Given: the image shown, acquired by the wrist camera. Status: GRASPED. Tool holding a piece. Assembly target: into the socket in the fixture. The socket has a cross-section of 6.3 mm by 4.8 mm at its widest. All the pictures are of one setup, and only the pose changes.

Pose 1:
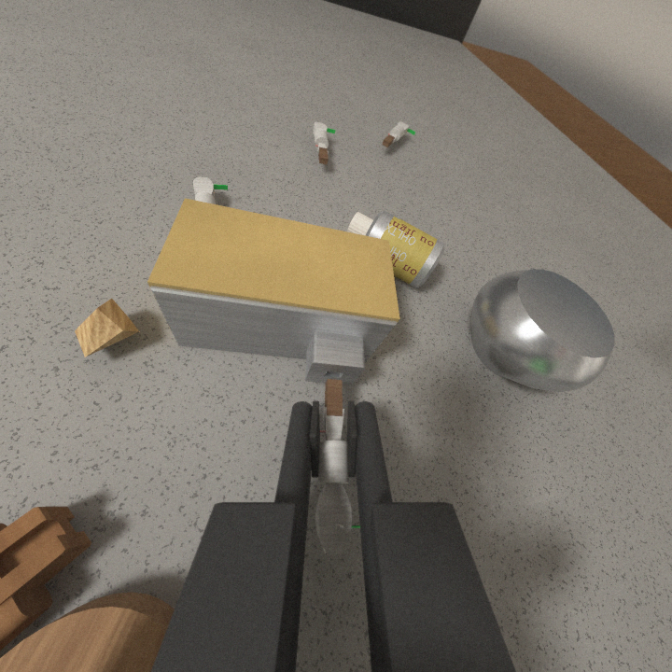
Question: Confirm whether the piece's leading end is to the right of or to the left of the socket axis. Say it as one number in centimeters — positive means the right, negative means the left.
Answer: -0.01
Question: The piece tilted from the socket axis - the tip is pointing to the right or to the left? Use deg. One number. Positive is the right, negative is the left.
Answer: -0.2
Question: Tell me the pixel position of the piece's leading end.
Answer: (333, 381)
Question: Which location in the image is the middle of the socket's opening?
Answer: (333, 374)
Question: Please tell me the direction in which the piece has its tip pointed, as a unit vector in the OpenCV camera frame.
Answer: [0.00, -0.86, 0.51]

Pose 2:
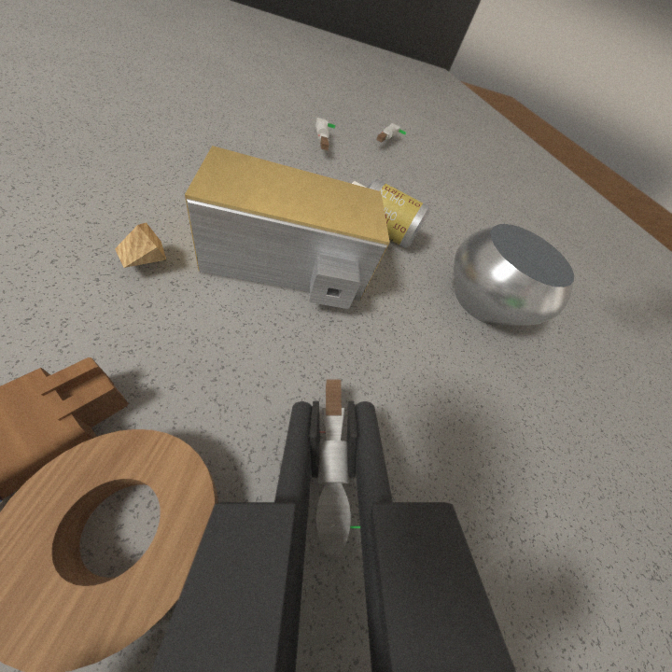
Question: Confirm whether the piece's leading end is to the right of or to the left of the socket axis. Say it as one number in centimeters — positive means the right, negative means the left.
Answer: 0.00
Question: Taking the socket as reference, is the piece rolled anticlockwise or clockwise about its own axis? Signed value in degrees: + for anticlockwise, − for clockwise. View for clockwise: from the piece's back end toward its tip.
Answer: 14.6
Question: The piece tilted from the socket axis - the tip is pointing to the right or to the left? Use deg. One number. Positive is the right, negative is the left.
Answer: -0.2
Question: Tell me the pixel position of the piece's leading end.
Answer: (333, 381)
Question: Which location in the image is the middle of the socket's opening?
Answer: (333, 292)
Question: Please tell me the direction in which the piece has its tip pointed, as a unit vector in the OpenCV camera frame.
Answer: [0.00, -0.86, 0.51]

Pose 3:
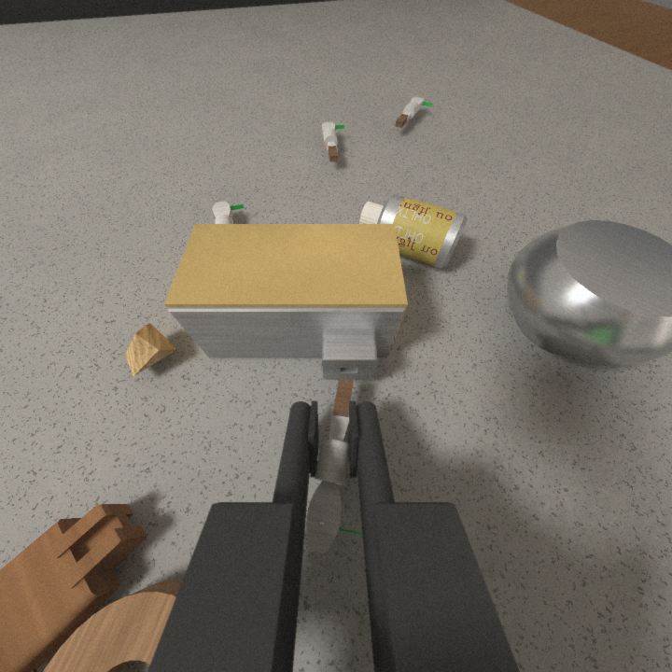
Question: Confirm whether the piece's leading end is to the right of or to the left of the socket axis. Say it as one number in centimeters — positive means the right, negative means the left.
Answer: -0.12
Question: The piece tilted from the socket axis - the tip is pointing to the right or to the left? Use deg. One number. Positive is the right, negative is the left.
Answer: 10.0
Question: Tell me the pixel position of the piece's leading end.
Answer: (346, 381)
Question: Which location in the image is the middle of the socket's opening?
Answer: (348, 370)
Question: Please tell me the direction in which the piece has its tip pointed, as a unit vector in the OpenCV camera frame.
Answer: [0.17, -0.85, 0.49]

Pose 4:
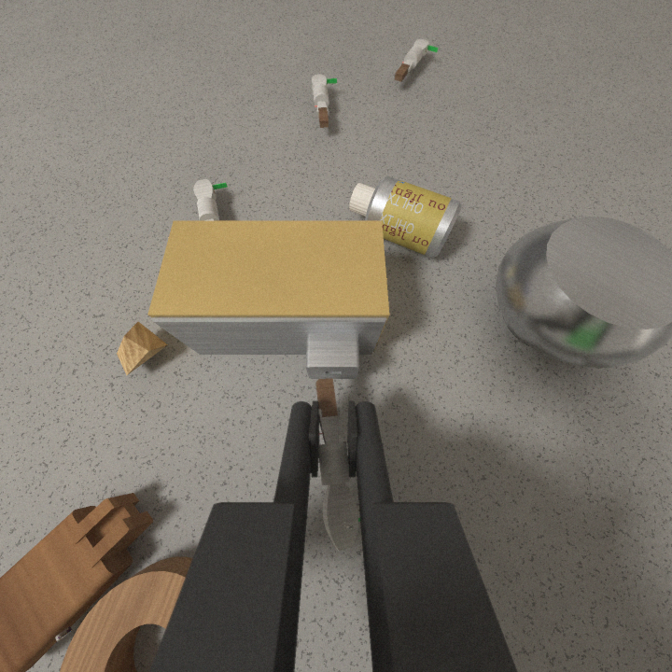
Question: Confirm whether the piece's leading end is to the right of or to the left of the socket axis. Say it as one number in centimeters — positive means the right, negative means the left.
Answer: -0.34
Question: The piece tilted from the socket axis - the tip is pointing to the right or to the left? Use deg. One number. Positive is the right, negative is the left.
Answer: -7.4
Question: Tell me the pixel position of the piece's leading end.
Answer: (324, 380)
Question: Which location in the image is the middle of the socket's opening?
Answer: (332, 373)
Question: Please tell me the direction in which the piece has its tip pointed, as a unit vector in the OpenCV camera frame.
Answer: [-0.13, -0.92, 0.36]
